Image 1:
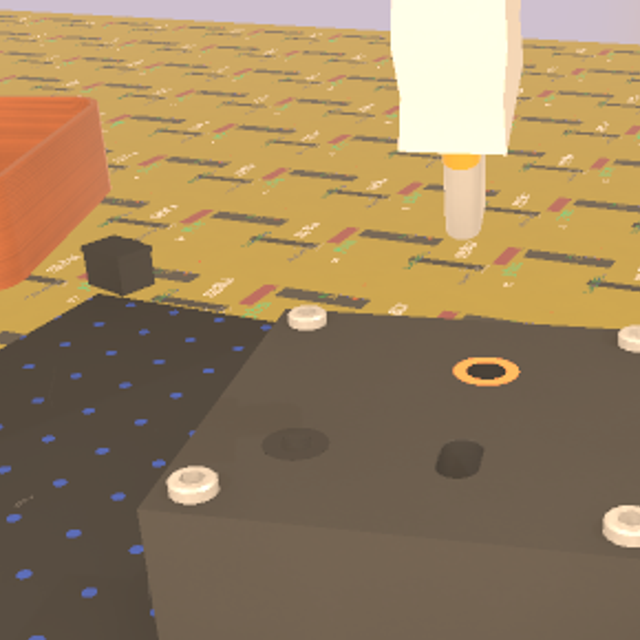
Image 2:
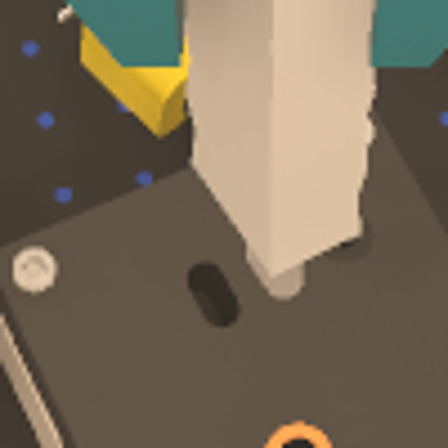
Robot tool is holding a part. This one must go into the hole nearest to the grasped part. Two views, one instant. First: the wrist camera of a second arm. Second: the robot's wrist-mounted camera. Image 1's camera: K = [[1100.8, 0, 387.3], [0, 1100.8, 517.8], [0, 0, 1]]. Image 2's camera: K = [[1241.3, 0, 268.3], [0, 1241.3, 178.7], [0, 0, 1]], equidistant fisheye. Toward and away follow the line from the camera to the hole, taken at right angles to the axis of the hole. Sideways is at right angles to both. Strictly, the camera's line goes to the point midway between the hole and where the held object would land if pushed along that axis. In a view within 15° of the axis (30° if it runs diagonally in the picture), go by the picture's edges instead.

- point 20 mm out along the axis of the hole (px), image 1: (462, 317)
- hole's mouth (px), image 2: (213, 294)
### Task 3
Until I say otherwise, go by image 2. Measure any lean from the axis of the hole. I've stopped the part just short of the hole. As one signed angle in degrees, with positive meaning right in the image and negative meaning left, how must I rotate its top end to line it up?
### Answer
16°
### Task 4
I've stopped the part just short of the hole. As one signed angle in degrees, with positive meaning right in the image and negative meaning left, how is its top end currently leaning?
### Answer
-16°
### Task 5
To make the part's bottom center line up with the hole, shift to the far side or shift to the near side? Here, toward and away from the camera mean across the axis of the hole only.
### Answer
far side
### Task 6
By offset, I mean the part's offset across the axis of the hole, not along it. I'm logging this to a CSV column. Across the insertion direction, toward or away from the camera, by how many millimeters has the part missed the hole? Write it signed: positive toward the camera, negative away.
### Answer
3.4
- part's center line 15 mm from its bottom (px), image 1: (463, 107)
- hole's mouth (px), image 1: (459, 457)
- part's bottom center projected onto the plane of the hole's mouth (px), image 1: (461, 433)
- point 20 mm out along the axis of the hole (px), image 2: (232, 252)
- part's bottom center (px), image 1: (466, 217)
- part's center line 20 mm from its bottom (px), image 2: (274, 171)
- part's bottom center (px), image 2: (273, 271)
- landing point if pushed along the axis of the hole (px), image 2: (238, 332)
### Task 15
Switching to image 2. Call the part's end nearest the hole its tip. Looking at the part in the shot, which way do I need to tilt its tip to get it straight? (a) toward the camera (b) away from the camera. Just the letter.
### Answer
b
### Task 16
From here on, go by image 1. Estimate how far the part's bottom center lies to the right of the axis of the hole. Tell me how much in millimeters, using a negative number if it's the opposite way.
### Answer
+0.2
